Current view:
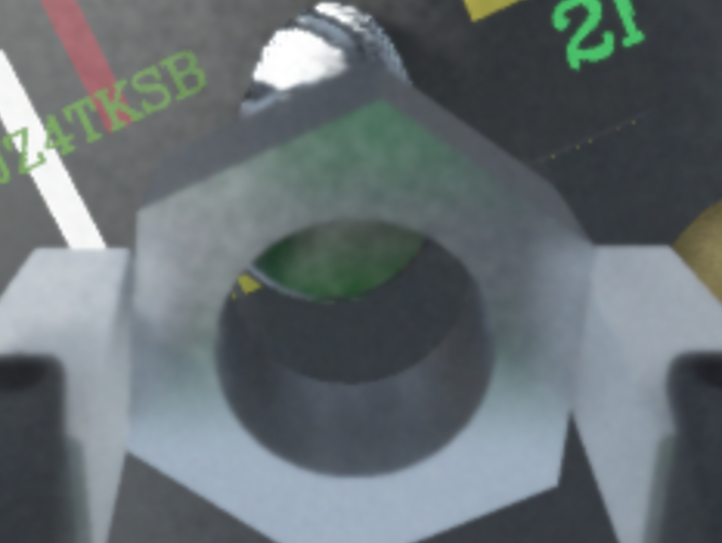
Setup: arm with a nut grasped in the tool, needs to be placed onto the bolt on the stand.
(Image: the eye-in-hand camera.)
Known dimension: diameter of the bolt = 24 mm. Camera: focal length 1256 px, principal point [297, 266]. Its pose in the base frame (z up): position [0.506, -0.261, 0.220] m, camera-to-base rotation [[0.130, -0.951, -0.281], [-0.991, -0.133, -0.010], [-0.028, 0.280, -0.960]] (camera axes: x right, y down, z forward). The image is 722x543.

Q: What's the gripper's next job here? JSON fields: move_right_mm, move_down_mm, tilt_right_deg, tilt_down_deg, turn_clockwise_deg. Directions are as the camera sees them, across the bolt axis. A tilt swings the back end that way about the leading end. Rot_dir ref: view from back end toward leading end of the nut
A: {"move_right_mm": -2.2, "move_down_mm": -8.1, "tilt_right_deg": -1, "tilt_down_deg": -3, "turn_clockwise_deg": 0}

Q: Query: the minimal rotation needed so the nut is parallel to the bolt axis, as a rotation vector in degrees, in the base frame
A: [-1, 3, 0]

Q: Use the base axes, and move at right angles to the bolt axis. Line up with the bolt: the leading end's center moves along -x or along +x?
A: +x

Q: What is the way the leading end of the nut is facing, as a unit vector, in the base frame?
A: [0.05, 0.02, -1.00]
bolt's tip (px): [328, 194]
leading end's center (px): [349, 274]
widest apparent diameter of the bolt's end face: 215 px
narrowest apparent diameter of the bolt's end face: 209 px
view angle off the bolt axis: 13°

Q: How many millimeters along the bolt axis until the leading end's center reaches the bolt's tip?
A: Hard to tell when looking along the axis: probably 0 to 7 mm. A side view would settle it.
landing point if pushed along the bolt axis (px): [348, 271]
